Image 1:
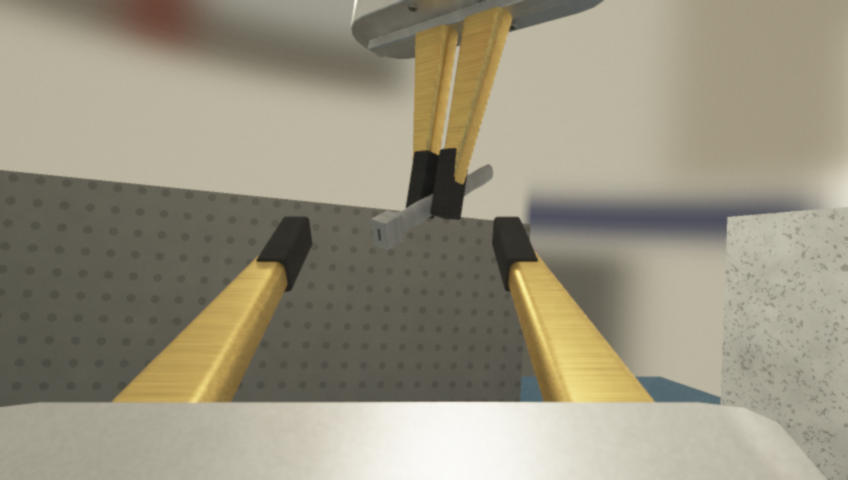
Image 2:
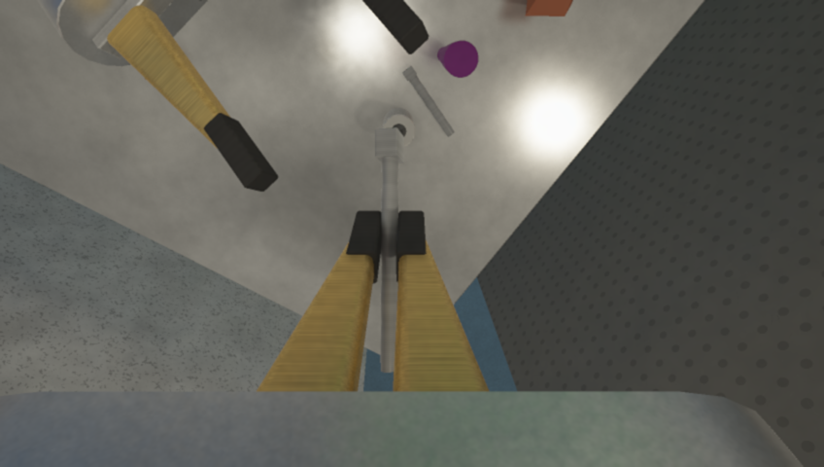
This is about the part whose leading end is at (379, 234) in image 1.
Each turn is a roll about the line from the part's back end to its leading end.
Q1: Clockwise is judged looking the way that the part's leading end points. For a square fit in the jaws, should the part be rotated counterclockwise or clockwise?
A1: Clockwise
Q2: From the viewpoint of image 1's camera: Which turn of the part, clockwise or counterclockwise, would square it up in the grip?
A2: Counterclockwise
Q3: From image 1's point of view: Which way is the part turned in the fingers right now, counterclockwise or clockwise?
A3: Clockwise
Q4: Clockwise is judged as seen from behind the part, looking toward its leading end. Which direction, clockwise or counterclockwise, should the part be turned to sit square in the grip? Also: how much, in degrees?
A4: Clockwise, 11°
